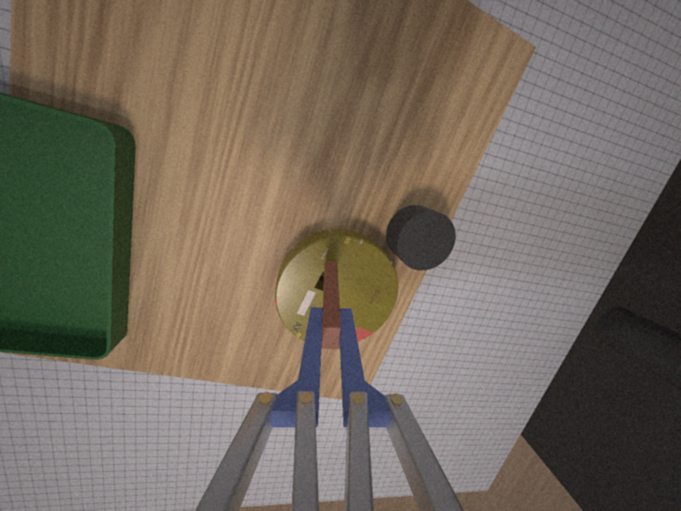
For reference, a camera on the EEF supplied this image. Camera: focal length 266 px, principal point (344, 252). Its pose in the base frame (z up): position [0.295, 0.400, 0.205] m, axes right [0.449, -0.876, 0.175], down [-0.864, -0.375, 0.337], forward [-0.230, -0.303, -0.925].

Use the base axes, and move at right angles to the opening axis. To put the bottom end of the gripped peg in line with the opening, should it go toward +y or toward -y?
-y
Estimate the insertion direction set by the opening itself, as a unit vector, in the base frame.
[0.00, 0.00, -1.00]
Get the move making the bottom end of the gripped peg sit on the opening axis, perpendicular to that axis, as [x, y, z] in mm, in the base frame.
[-14.4, -2.3, 0.0]
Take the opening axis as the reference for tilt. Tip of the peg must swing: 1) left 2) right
1
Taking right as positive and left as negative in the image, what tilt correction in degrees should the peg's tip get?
-8°
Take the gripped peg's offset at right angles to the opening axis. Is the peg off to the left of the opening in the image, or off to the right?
It's off to the right.
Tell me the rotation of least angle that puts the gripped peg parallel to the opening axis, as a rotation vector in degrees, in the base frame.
[4, 8, 0]
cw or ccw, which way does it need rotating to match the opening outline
cw
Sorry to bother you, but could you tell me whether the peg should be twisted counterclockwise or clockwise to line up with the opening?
Clockwise
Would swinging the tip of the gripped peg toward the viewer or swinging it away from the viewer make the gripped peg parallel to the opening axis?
away
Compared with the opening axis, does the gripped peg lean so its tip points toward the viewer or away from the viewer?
toward
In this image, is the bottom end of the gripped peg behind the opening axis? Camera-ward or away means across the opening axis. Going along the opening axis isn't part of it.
no
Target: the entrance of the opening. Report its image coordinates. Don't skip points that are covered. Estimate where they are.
(324, 281)
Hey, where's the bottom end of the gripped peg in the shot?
(330, 269)
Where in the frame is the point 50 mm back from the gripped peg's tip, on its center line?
(330, 307)
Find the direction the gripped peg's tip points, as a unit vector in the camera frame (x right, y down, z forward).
[-0.05, -0.42, 0.91]
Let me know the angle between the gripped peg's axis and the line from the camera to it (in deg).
28°
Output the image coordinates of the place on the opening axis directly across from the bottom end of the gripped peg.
(325, 285)
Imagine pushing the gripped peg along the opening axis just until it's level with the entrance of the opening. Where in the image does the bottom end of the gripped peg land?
(329, 266)
